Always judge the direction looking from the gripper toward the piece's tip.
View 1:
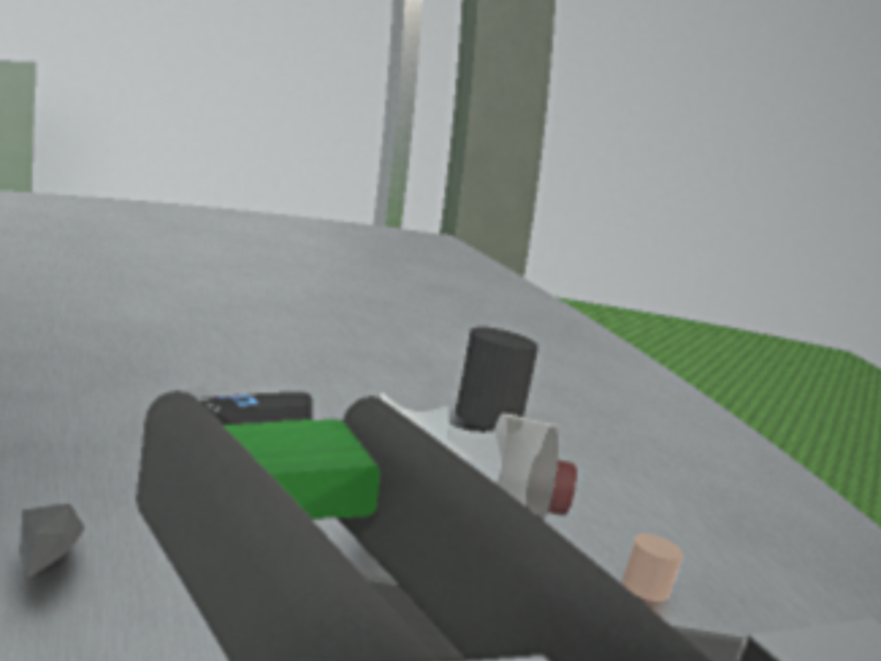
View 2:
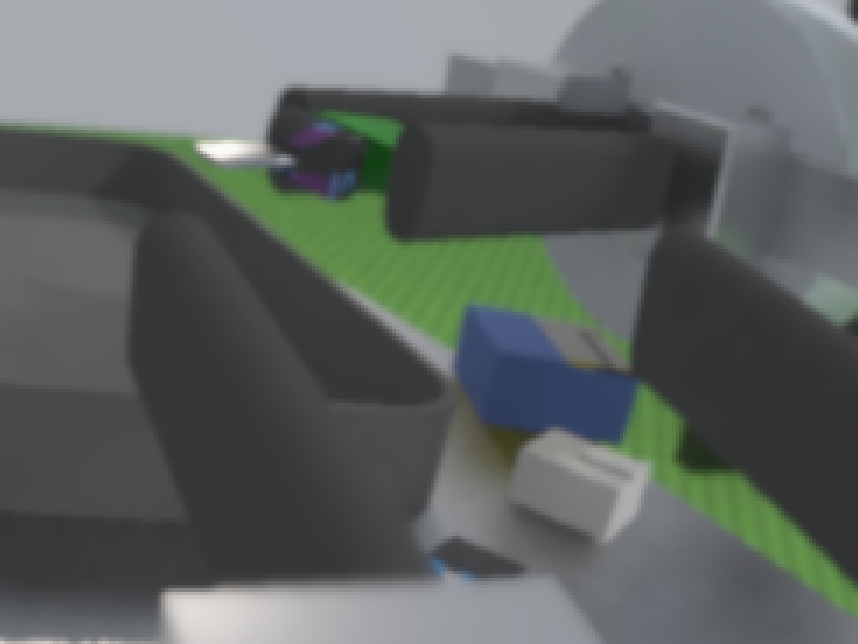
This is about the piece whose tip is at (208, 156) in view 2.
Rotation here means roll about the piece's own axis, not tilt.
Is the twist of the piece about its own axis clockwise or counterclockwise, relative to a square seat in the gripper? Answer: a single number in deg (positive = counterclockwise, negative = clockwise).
5

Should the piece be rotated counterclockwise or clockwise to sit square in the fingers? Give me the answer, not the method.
Clockwise
